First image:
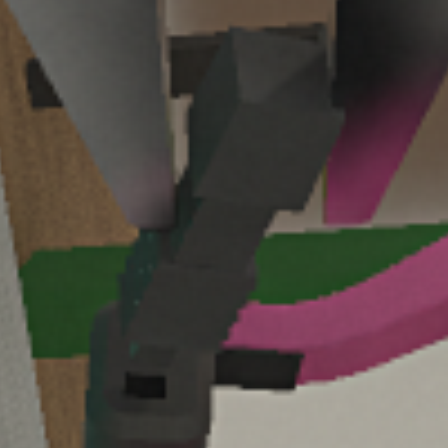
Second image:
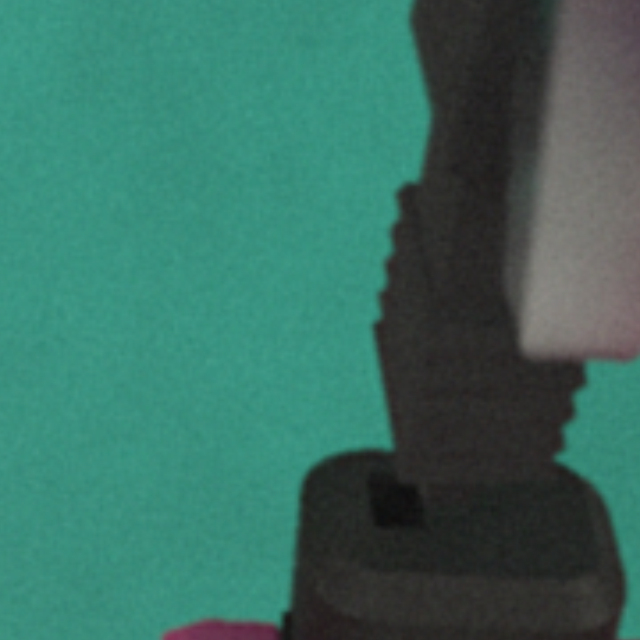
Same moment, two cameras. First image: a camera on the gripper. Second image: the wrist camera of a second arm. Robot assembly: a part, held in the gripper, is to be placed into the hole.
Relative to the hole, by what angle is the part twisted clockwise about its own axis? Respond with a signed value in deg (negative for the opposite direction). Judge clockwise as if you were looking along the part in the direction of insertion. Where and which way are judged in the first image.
-5

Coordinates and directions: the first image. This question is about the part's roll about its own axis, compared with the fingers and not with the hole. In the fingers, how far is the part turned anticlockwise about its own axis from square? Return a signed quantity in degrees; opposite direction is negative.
6

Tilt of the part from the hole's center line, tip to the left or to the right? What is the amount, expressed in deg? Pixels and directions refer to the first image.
left, 12 deg

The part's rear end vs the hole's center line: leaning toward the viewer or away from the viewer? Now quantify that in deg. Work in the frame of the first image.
away, 1 deg

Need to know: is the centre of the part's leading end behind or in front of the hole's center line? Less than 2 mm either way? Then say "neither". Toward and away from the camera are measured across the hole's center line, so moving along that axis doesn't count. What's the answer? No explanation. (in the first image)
behind

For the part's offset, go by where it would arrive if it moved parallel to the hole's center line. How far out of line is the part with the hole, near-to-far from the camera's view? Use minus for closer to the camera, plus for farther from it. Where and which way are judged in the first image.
+2.4 mm
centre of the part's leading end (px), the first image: (149, 355)
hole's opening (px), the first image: (144, 386)
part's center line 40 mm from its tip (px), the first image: (275, 97)
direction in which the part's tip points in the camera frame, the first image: [-0.32, 0.62, 0.72]
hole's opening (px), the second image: (396, 499)
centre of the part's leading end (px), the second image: (441, 475)
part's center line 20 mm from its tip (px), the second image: (496, 253)
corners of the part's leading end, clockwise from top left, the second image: (412, 446), (458, 445), (471, 505), (423, 506)
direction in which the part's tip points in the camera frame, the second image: [-0.03, 0.73, 0.69]
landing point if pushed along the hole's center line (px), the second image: (437, 504)
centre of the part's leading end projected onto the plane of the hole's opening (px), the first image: (147, 368)
